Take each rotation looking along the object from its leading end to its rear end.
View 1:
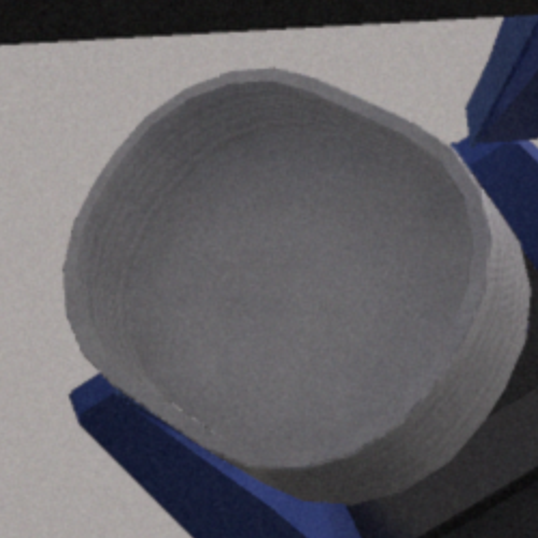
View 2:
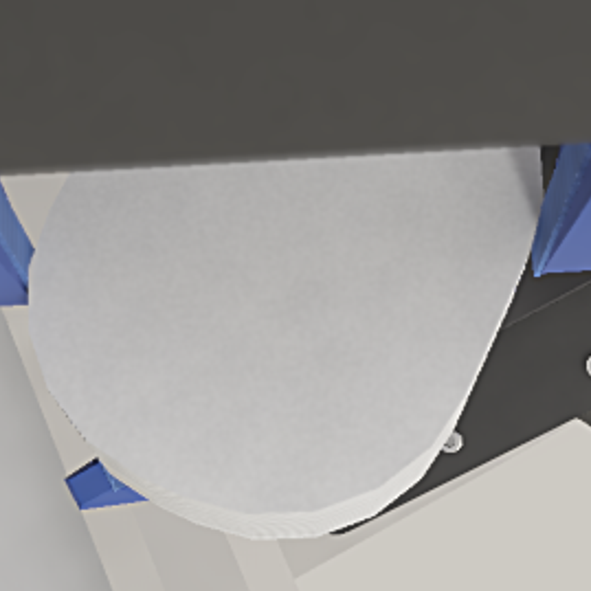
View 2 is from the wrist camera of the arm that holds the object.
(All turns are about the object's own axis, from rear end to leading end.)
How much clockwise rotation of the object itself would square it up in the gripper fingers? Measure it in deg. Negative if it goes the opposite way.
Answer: 29
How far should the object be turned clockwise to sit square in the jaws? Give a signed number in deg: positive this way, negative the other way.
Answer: 29
